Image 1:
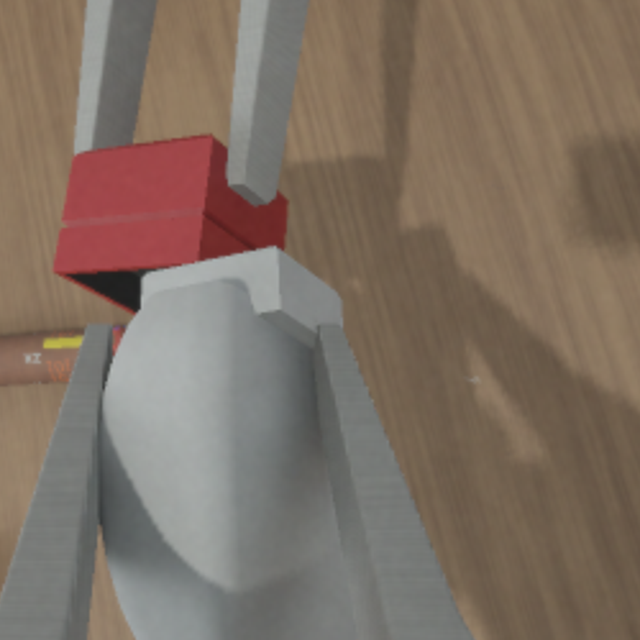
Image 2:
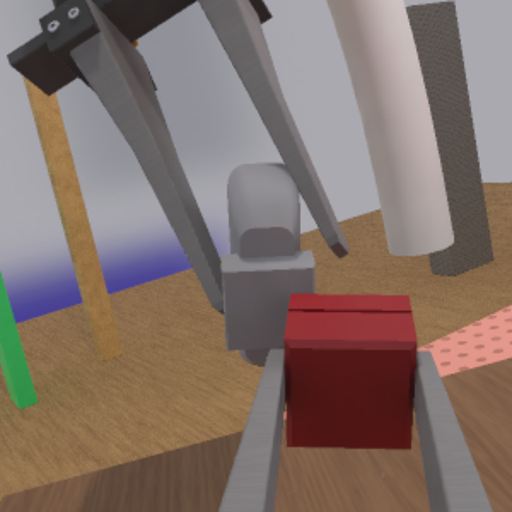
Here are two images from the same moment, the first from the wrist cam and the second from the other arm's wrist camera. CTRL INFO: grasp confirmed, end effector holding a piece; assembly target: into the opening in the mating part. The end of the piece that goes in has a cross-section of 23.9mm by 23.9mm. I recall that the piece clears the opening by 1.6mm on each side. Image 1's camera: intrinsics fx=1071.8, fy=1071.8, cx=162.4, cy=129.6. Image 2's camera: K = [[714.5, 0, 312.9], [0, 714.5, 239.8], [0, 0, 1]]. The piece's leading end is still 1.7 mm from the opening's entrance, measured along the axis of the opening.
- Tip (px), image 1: [243, 282]
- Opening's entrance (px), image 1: [167, 294]
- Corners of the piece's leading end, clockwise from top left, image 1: [147, 272], [275, 246], [335, 291], [215, 313]
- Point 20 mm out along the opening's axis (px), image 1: [152, 406]
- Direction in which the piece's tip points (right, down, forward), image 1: [0.01, -0.88, 0.48]
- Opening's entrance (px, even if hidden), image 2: [348, 345]
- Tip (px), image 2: [270, 310]
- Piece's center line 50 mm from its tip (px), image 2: [263, 237]
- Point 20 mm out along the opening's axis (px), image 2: [348, 309]
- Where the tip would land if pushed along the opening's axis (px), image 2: [269, 313]
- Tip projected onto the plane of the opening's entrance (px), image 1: [244, 272]
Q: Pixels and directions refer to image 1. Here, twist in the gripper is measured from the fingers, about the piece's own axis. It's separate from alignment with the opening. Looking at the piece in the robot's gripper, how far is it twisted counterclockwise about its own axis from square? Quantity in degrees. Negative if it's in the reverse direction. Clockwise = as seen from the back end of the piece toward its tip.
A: 30.0
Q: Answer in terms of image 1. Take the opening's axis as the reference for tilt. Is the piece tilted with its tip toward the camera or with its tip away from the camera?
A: It's tilted 3.8° with its tip away from the camera.
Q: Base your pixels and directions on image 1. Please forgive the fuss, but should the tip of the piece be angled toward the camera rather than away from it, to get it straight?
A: Yes
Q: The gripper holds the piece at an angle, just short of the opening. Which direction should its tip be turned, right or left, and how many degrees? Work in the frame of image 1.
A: Right, 6.7 degrees
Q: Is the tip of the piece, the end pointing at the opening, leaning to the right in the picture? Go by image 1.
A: No
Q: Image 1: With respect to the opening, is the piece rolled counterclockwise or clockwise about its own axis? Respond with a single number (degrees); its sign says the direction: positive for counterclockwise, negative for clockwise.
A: -0.4
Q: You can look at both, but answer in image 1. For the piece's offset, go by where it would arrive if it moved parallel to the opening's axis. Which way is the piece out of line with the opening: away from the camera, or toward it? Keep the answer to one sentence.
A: It is out of line toward the camera.
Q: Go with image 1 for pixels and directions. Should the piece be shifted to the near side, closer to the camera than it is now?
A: No
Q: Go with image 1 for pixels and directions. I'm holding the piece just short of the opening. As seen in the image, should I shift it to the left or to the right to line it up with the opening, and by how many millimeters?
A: To the left, 13 mm
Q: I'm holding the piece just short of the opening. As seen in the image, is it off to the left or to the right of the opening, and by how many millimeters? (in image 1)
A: To the right, 13 mm
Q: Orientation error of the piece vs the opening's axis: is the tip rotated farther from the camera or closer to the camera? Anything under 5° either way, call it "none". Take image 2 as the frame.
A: none
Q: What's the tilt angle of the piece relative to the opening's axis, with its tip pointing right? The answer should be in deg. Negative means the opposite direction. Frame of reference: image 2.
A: 7.7
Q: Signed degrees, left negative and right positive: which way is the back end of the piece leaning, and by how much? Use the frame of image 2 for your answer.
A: -7.7°
